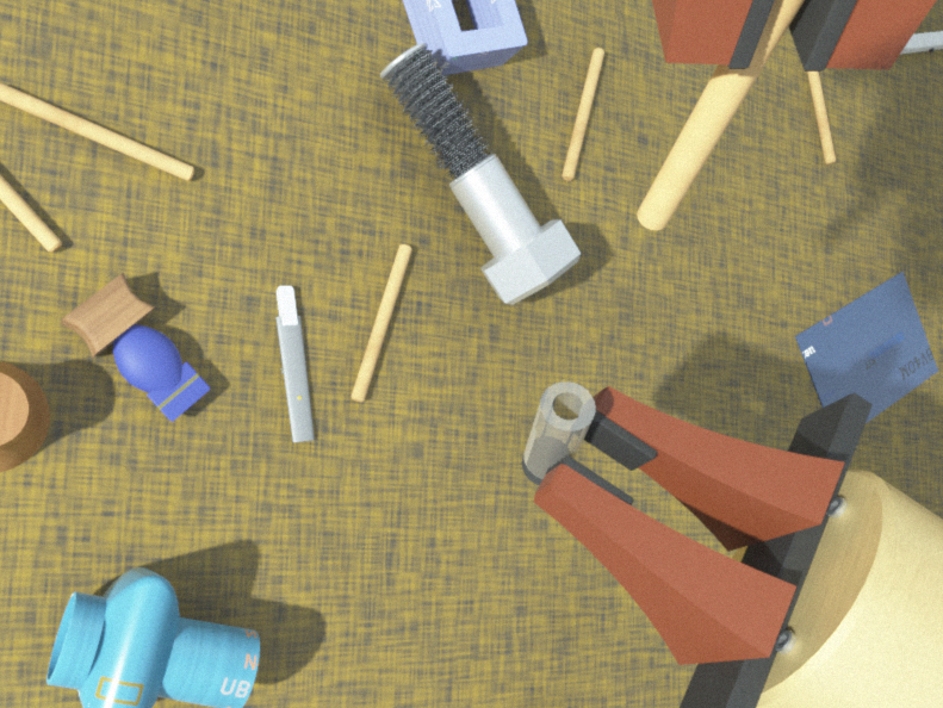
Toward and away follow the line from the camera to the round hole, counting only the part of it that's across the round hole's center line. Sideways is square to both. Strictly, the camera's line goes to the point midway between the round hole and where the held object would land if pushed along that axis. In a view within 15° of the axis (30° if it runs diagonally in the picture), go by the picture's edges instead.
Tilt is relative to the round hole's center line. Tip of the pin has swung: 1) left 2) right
1
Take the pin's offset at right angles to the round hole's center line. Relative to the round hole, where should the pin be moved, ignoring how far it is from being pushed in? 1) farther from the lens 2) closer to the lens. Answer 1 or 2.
2
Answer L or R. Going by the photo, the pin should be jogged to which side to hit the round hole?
L
